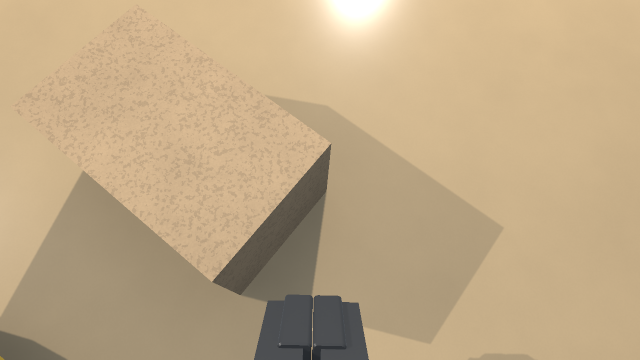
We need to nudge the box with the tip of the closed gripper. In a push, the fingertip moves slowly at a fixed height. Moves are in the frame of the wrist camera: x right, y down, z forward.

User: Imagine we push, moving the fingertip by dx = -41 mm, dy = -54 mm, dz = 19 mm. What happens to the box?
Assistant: It slides along with almost no turn.

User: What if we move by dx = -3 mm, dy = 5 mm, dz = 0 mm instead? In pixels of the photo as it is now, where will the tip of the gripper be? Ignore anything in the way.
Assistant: (302, 339)

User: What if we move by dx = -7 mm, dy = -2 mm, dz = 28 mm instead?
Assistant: (296, 295)

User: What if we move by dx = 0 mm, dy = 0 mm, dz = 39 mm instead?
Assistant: (314, 293)

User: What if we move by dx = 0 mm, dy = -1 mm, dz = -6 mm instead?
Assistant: (312, 329)
